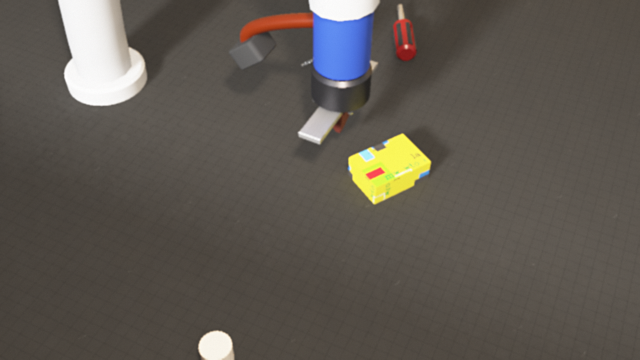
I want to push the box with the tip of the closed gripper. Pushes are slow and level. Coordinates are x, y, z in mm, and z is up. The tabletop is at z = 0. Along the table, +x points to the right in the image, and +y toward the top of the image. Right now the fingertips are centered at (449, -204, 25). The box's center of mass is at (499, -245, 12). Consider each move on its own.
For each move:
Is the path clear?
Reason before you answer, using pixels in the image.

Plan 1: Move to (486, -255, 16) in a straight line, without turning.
Path of the gripper's tip: (339, 131) to (376, 172)
Height above the table: 25 mm to 16 mm
After 34 mm, a finger hits the box at (359, 153).
Answer: No

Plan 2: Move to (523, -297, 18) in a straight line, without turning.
Path of the gripper's tip: (339, 131) to (418, 204)
Height above the table: 25 mm to 18 mm
After 34 mm, a finger hits the box at (361, 152).
Answer: No
